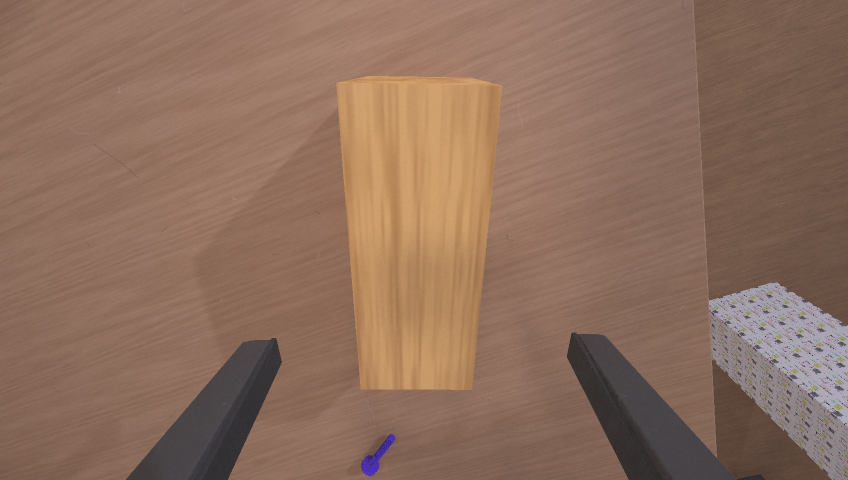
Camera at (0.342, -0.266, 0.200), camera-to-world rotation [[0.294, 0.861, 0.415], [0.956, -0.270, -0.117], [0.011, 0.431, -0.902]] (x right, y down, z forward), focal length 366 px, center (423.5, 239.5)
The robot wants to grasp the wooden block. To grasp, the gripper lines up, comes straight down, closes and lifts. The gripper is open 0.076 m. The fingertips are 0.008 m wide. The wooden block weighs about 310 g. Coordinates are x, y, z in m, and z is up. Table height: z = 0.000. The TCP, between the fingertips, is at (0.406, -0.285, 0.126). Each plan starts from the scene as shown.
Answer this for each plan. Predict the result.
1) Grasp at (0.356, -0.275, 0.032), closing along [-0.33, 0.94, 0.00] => It slips out as the fingers close.
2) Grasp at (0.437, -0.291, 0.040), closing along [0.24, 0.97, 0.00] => It's held firmly, and lifts cleanly.
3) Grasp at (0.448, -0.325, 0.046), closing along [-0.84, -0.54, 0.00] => It slips out as the fingers close.
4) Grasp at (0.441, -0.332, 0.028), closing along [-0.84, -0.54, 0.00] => A finger hits the wooden block on the way in.
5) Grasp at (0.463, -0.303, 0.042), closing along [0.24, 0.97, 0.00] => It's held firmly, and lifts cleanly.
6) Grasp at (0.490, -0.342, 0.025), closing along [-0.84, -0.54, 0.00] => The fingers miss it, and close on air.
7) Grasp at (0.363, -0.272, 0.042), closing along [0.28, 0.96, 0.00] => It's held firmly, and lifts cleanly.
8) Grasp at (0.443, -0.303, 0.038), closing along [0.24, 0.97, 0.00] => It's held firmly, and lifts cleanly.
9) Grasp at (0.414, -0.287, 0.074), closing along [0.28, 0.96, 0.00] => It's held firmly, and lifts cleanly.
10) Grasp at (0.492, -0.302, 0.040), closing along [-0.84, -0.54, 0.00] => A finger hits the wooden block on the way in.
